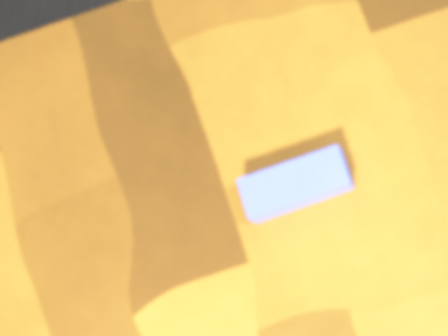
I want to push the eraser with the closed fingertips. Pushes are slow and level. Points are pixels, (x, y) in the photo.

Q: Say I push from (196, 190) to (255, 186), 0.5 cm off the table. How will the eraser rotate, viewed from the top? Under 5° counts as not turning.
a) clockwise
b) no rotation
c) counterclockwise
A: b
